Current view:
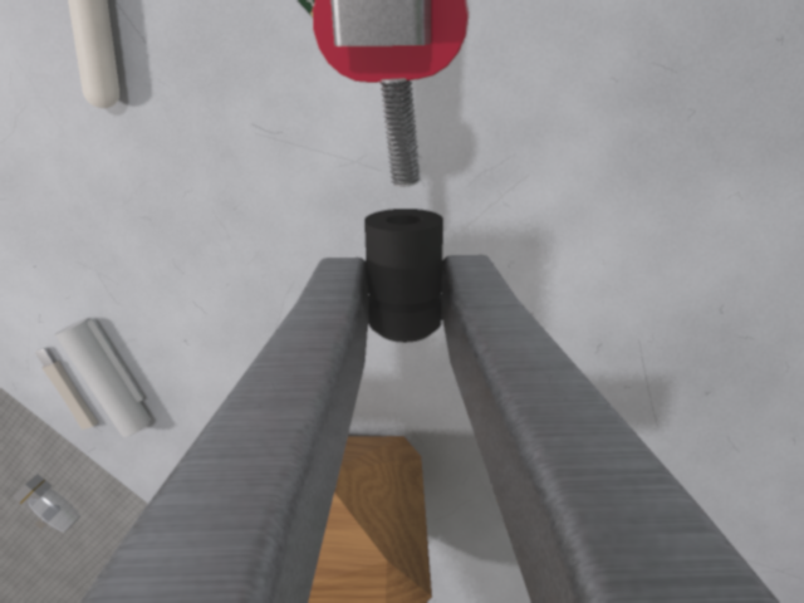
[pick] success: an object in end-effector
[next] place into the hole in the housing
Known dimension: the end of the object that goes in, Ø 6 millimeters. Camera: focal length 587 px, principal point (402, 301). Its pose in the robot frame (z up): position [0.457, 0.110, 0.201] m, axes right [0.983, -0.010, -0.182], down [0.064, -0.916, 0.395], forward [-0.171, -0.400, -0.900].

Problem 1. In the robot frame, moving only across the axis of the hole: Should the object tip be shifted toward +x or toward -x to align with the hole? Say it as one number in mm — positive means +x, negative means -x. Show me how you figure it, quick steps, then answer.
Move to the right ≈ -0.5 mm, along [0.98, 0.00, -0.18]
Move away from the viewer ≈ -4.0 mm, along [-0.18, 0.02, -0.98]
x: -0.5 × 0.98 + -4.0 × -0.18 = 0.2 mm
Final answer: 0.2
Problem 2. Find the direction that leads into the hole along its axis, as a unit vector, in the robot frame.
[0.00, -1.00, -0.02]
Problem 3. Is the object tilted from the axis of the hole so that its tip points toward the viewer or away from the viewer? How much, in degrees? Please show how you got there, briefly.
If it were straight, the object would be seen about 77° from end-on
It's seen about 71° from end-on
Its back end leans 77 - 71 = 6° toward the viewer, so its tip points away from the viewer
Final answer: Away, 6°
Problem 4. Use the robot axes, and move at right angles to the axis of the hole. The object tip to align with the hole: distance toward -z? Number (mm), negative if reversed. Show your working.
Move to the right ≈ -0.5 mm, along [0.98, 0.00, -0.18]
Move away from the viewer ≈ -4.0 mm, along [-0.18, 0.02, -0.98]
z: -0.5 × -0.18 + -4.0 × -0.98 = 4.0 mm
Final answer: -4.0
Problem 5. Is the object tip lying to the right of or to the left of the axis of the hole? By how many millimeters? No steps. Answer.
Right, 0.5 mm
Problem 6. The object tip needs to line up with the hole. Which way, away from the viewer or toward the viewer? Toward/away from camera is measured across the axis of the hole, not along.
Toward
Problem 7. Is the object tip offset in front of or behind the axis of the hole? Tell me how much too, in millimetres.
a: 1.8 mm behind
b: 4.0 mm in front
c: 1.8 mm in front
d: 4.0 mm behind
d
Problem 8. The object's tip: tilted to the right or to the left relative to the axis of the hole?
Right
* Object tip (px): (406, 182)
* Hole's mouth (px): (403, 219)
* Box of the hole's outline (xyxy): [386, 214, 421, 224]
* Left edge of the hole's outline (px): (386, 219)
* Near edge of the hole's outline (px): (403, 224)
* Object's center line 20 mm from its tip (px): (395, 74)
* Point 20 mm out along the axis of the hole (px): (402, 111)
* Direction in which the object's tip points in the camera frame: [0.10, 0.85, 0.51]
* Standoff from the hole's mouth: 6.3 mm
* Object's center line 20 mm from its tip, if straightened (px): (404, 72)
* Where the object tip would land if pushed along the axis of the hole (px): (406, 213)
